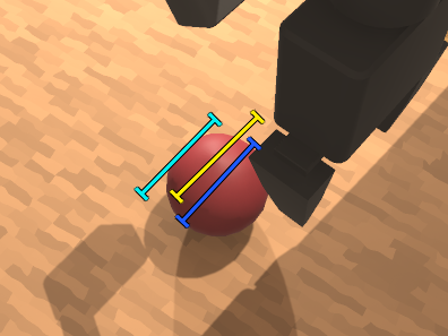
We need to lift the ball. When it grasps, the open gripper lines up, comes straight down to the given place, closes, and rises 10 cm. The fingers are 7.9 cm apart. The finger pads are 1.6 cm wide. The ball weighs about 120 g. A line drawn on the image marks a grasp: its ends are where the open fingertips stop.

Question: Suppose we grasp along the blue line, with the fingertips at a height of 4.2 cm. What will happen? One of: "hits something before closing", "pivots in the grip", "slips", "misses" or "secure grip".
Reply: secure grip
